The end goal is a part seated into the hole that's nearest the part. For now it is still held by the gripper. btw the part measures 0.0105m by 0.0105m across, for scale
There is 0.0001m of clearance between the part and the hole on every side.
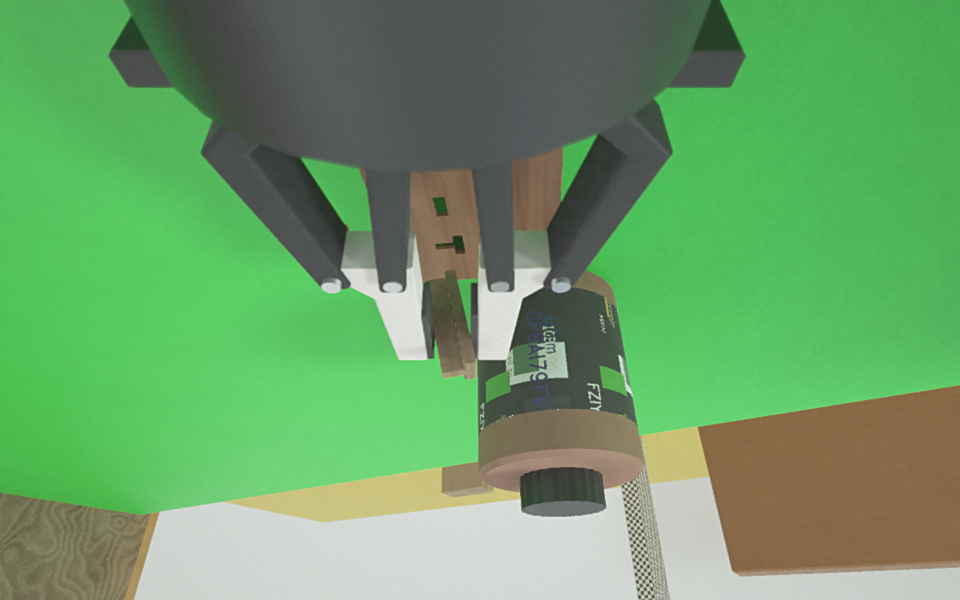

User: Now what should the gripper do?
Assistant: Swing the part's tail end 11° left and 3° away from the camera, pivoting on its tip. Turn it 6° counterclockwise, as seen from its tail end. Shift the part 3 mm right and 3 mm away from the camera. Then push it straight in.

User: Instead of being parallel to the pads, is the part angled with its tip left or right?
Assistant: left

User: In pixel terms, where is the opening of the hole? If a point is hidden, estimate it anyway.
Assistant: (449, 245)

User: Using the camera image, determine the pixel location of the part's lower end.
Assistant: (440, 280)

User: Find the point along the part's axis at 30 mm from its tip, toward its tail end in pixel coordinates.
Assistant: (455, 356)

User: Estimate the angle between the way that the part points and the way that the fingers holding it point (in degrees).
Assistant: 88°

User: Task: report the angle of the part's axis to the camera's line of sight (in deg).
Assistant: 53°

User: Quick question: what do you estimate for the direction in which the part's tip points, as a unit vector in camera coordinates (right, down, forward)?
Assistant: [-0.20, -0.82, 0.54]

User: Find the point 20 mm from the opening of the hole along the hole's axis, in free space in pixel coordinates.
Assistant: (448, 291)

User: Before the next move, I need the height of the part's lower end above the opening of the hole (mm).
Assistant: 18 mm

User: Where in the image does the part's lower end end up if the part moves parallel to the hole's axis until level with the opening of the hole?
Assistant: (441, 239)

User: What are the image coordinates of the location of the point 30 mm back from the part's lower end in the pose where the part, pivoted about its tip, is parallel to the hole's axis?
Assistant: (437, 359)

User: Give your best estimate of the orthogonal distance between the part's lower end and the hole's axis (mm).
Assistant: 5 mm
